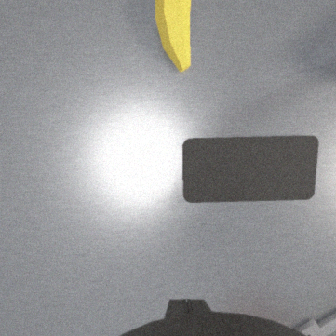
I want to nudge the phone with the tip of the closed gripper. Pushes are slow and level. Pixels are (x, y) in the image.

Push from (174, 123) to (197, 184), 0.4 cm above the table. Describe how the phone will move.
It slides, and turns counterclockwise by about 25° (seen from above).

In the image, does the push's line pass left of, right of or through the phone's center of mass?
Left of it

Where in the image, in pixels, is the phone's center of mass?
(248, 169)
